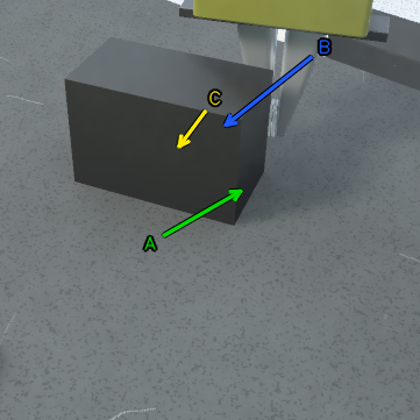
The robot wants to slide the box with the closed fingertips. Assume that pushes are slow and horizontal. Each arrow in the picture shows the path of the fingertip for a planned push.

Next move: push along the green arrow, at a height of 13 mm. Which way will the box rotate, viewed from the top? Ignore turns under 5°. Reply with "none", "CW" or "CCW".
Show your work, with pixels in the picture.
The push goes from [164, 235] to [240, 191].
In the picture, it goes mostly right.
The center of mass is at [170, 128]. Projected to the push's height, it's at [170, 159].
The push's line passes below the center of mass.
Pushing right, below the center of mass, turns it counterclockwise.
Answer: CCW
